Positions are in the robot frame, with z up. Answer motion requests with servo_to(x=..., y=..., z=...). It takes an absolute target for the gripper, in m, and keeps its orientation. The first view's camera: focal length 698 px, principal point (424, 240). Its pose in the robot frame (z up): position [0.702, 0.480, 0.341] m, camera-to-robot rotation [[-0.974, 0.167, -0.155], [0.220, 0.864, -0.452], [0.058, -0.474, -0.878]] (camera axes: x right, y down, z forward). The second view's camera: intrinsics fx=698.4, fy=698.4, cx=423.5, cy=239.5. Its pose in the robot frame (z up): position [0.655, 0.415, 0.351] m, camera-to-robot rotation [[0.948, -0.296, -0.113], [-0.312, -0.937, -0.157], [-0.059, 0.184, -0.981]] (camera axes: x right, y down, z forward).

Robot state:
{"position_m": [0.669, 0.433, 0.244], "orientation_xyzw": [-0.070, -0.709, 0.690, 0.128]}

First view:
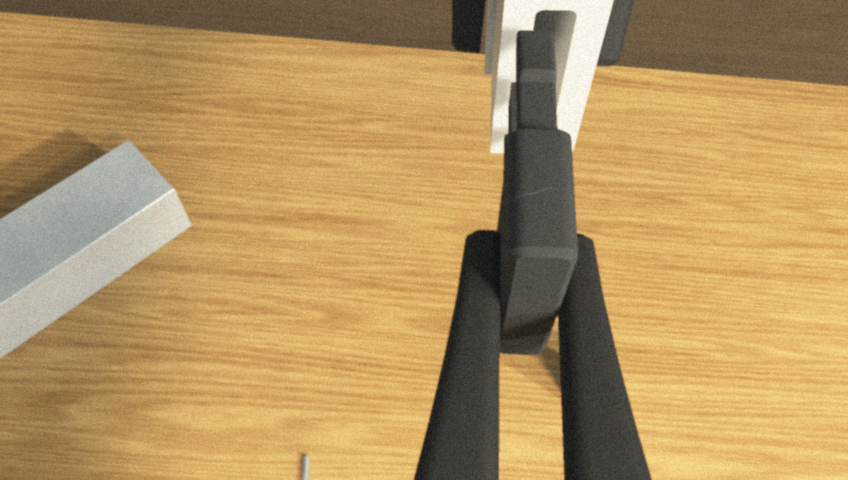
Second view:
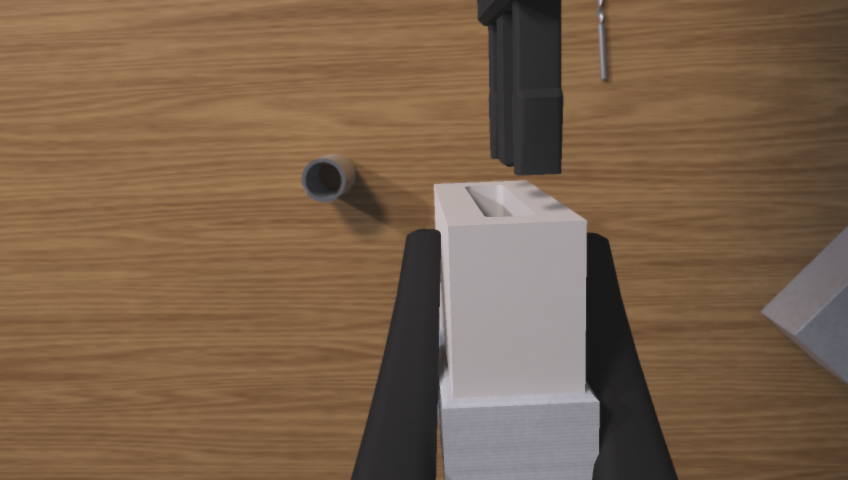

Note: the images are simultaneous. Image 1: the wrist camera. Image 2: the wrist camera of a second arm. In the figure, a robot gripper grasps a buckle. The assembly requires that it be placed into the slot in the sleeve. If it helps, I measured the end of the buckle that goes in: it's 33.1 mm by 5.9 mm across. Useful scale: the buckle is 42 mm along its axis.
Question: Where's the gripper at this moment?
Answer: [0.669, 0.433, 0.244]

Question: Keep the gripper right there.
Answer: servo_to(x=0.669, y=0.433, z=0.244)
